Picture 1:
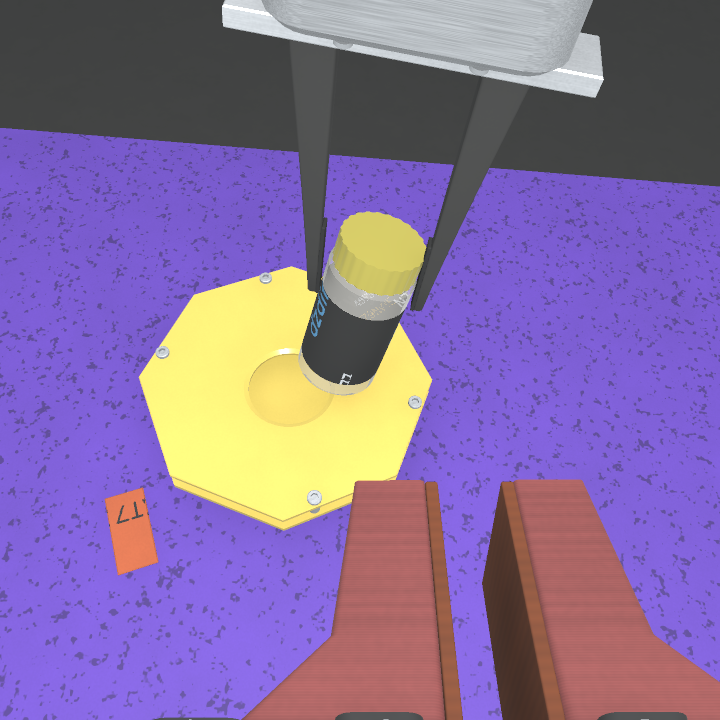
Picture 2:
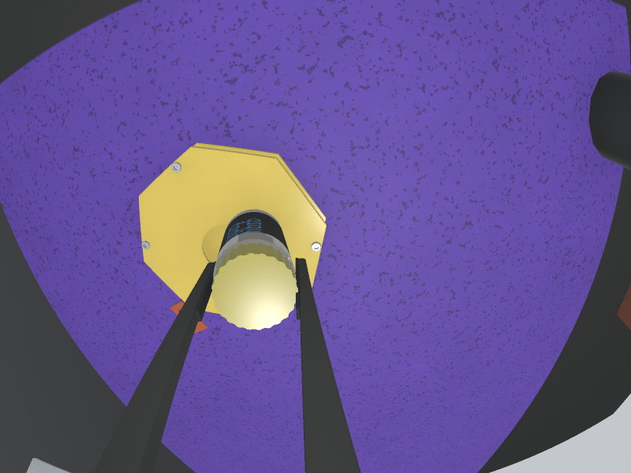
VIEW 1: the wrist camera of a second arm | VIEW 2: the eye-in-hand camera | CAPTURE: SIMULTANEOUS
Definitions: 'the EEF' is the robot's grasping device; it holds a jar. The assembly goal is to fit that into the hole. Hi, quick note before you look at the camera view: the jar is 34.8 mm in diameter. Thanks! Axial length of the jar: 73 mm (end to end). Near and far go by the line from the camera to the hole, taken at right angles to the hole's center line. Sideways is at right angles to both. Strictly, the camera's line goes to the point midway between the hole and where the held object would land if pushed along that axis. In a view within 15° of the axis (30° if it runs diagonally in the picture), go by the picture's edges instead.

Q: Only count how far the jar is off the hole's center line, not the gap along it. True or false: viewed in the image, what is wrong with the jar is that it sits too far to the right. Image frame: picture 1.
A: True
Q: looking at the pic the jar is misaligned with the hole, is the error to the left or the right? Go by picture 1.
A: to the right
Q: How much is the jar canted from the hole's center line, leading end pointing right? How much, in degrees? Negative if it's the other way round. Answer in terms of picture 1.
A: -12
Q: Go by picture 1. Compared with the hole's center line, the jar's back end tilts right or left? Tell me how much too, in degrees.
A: 12° right
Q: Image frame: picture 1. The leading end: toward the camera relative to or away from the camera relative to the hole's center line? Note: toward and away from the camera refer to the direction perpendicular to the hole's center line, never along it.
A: Away
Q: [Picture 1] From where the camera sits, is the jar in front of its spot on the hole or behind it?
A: behind
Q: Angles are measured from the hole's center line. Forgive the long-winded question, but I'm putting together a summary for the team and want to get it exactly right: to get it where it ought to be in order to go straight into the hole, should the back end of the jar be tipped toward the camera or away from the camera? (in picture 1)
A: Toward
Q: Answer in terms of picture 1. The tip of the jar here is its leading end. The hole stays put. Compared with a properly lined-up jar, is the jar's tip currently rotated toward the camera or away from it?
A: The tip is rotated 8° toward the camera.
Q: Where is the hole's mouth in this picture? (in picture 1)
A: (289, 386)
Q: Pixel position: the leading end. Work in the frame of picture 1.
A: (335, 366)
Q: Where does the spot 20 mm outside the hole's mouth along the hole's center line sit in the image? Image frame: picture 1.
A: (288, 362)
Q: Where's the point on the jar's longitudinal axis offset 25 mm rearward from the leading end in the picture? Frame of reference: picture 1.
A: (350, 329)
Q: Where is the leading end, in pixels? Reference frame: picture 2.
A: (253, 237)
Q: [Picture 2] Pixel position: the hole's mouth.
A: (228, 250)
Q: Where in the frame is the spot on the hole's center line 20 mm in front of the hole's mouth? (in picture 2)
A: (221, 268)
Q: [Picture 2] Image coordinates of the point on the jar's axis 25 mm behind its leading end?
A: (254, 251)
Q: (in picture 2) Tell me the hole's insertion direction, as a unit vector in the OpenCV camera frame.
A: [0.00, -0.46, 0.89]
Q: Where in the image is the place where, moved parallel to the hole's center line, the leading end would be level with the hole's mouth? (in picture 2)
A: (254, 233)
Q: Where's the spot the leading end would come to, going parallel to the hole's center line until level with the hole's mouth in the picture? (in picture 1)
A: (335, 371)
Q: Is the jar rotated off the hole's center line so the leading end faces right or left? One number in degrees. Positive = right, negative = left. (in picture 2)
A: -5
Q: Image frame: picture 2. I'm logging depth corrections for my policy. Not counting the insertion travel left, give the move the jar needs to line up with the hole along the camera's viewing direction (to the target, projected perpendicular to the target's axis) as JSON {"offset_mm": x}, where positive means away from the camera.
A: {"offset_mm": 18.6}
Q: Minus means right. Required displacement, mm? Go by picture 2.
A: 11.5 mm
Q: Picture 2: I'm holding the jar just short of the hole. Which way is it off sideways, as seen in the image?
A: Right.
